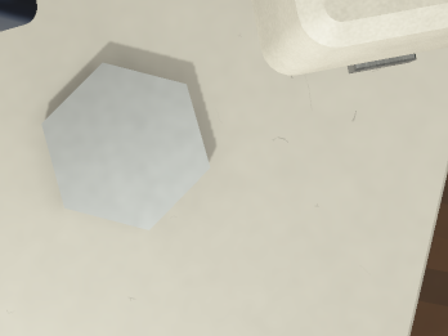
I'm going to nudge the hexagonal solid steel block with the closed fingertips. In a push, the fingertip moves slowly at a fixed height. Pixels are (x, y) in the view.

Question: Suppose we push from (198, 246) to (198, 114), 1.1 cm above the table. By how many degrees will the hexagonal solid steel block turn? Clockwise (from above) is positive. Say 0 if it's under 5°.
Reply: -32
